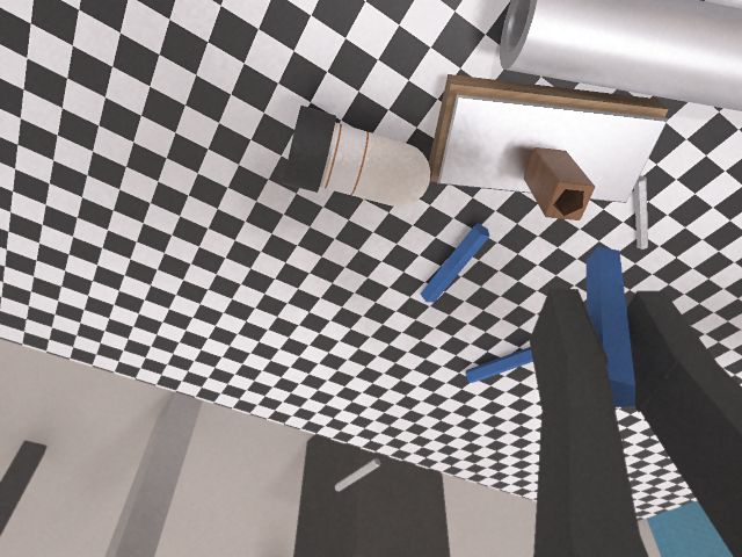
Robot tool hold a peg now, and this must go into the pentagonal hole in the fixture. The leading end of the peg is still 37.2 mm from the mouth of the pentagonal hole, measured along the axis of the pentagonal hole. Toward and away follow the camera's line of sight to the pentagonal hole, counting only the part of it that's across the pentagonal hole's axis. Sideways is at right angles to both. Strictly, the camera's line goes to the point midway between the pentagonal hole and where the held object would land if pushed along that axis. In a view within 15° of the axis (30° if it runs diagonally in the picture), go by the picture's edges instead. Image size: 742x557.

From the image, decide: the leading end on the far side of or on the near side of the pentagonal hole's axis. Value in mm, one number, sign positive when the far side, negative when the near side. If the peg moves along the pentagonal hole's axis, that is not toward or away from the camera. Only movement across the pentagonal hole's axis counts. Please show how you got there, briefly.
Leading end at (604, 259), pentagonal hole at (569, 202)
Gap along the axis ≈ 37.2 mm
Pushed straight in, it lands at (565, 201)
Its miss has a component of 2.2 px to the near side
Scale that way ≈ 2.17 px/mm
Offset = 2.2 / 2.17 = 1.0 mm
=> -1.0

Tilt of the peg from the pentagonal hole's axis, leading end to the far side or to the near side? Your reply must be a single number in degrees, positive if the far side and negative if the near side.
14

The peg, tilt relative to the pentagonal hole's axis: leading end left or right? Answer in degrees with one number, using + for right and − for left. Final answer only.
14
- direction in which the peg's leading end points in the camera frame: [0.34, -0.56, 0.75]
